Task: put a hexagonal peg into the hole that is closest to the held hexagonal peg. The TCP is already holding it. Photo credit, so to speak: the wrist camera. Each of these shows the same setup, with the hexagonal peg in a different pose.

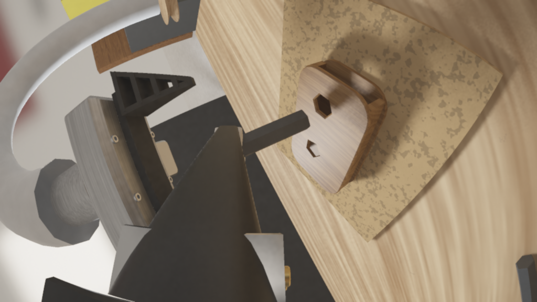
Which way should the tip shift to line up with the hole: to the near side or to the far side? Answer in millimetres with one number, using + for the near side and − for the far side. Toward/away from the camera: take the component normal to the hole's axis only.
4.7

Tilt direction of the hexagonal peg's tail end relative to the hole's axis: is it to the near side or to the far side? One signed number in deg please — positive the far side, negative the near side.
12.5

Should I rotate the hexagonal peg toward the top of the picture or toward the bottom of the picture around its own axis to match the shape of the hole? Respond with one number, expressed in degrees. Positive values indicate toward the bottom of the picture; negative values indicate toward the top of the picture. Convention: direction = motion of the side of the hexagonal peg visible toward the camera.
-0.2

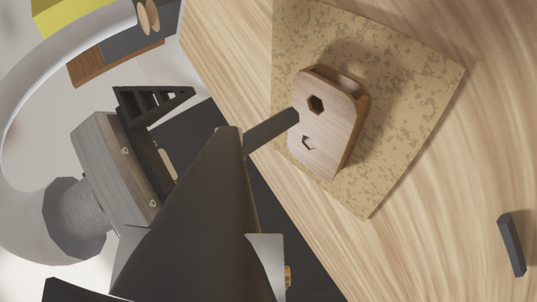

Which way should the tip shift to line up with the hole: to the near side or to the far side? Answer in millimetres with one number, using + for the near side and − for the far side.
0.9

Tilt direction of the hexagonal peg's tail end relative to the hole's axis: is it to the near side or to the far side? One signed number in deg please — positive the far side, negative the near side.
0.6

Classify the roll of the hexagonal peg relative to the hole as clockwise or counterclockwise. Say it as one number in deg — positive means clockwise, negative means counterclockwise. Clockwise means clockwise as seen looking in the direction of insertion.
16.6

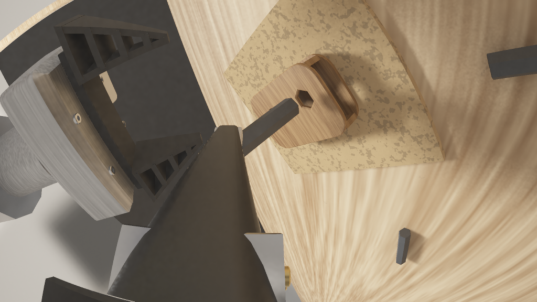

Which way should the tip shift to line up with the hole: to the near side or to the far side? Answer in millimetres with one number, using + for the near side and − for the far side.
-1.3

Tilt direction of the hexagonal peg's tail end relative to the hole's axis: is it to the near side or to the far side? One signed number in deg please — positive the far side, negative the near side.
6.0

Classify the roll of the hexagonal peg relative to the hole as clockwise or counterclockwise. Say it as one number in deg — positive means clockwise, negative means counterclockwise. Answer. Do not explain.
-17.2
